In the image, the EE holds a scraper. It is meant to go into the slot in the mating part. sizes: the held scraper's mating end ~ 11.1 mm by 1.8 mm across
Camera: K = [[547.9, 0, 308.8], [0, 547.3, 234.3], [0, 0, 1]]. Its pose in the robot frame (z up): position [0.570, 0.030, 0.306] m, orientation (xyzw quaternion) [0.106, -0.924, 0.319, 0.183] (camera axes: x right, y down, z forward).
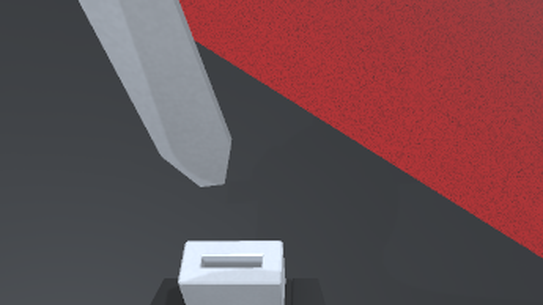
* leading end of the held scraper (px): (212, 183)
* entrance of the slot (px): (231, 261)
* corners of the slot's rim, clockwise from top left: (202, 255), (262, 255), (261, 266), (200, 267)
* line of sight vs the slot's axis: 37.0°
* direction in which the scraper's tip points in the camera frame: [0.18, 0.62, 0.76]
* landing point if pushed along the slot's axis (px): (230, 269)
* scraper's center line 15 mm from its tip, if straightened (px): (197, 110)
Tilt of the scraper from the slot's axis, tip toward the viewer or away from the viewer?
toward
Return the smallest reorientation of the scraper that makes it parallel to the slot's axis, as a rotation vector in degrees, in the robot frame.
[1, -10, 0]
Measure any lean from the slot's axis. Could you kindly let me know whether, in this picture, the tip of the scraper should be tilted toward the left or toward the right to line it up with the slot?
The tip should be tilted toward the left.
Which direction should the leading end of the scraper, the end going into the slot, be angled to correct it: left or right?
left
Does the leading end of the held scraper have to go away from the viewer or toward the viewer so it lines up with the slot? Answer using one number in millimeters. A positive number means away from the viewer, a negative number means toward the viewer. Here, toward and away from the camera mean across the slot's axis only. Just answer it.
+2
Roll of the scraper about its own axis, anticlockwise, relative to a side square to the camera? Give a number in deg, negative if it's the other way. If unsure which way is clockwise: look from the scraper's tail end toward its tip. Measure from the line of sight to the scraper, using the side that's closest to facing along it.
-23.6
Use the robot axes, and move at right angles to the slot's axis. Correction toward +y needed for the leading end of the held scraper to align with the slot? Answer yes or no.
no
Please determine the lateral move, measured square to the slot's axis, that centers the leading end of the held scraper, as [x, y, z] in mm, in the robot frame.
[0.2, -2.1, -0.1]
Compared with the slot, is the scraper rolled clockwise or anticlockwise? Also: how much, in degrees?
0.0°
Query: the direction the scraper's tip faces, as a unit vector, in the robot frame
[-0.56, -0.02, -0.83]
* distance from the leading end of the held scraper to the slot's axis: 2 mm
